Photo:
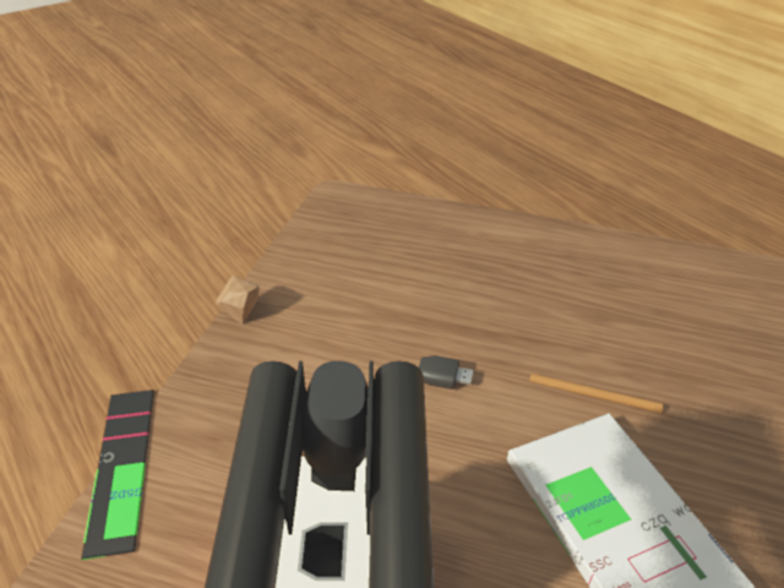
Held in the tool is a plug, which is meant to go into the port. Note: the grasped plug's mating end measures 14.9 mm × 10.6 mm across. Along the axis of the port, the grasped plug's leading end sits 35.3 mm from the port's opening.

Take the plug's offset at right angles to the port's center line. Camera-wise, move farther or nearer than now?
Nearer

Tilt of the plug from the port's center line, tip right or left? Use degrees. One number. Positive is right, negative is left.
-5

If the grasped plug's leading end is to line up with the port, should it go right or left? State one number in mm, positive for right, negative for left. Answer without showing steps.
-5

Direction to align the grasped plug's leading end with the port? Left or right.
left

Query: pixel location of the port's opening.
(323, 550)

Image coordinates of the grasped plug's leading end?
(334, 465)

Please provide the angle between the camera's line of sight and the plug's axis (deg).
35

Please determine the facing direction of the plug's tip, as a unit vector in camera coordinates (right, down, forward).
[-0.08, 0.76, 0.65]

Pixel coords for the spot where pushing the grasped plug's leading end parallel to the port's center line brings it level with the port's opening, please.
(341, 540)
